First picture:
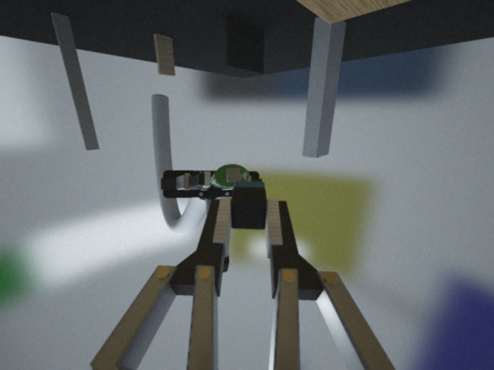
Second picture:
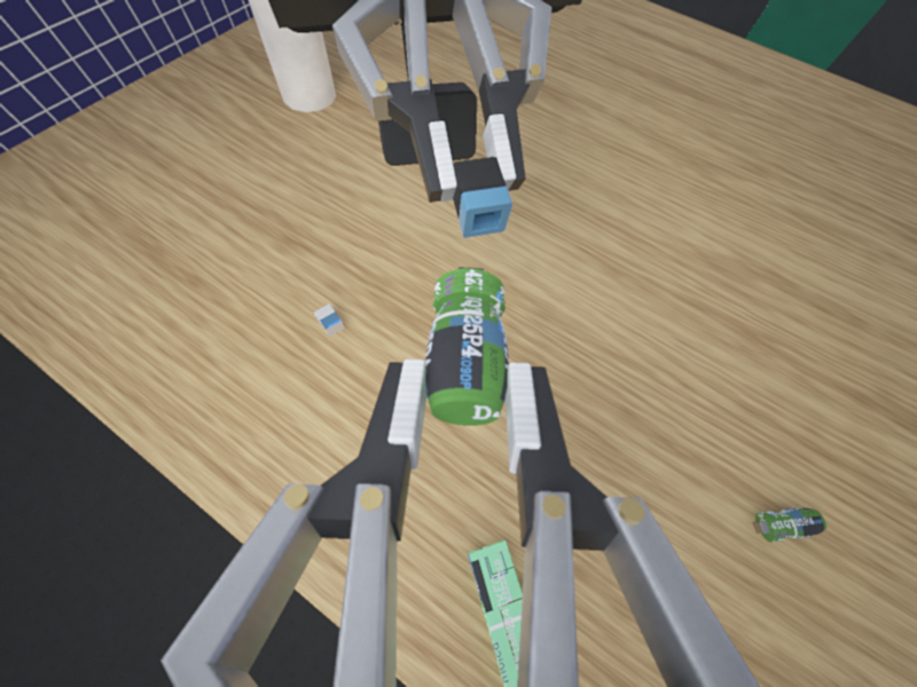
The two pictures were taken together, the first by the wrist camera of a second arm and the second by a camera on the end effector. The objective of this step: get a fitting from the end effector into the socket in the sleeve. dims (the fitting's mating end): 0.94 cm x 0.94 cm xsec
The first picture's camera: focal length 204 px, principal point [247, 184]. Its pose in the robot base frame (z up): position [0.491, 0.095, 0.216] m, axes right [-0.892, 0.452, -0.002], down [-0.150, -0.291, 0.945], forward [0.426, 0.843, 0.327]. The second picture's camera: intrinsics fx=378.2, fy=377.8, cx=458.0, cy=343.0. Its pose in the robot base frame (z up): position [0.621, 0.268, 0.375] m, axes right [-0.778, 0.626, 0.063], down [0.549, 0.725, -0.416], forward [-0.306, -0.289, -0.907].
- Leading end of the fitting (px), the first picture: [233, 174]
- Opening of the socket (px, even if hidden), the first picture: [249, 194]
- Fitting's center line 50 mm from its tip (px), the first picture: [223, 179]
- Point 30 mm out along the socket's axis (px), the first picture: [250, 176]
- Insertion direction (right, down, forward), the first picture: [-0.03, 0.42, -0.91]
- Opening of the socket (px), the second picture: [486, 221]
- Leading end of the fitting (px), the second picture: [470, 277]
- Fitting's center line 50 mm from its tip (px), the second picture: [466, 376]
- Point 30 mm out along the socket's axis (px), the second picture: [507, 289]
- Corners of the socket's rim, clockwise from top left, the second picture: [474, 214], [502, 210], [497, 227], [472, 231]
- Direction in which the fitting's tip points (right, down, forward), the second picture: [0.04, -0.69, 0.72]
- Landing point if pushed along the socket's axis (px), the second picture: [458, 233]
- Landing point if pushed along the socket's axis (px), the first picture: [230, 187]

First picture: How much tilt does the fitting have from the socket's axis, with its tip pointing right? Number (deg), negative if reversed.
13

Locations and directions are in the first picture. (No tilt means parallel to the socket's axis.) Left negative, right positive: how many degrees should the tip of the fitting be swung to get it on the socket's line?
-13°

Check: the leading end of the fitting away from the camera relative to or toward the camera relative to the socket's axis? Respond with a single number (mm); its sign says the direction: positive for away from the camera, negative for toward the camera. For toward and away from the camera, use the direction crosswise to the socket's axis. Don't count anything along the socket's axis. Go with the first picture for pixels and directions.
-3.6

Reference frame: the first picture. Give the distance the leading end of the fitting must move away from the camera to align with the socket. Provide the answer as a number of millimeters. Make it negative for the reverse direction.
3.6

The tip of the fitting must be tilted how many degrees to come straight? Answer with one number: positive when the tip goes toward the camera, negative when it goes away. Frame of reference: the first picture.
-30°

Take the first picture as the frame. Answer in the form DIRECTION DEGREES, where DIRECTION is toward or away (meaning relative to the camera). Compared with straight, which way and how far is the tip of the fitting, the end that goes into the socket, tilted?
toward 30

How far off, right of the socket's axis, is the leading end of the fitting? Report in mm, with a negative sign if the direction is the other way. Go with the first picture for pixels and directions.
-11.6

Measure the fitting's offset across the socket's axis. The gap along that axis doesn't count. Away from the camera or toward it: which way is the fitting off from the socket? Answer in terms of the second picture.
away

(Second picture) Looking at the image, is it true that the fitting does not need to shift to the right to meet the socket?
No

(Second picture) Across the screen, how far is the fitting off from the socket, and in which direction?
12.0 mm to the left

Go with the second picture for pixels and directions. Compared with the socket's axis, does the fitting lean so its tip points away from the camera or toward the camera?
Away

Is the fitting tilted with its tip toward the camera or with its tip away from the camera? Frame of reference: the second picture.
It's tilted 31° with its tip away from the camera.
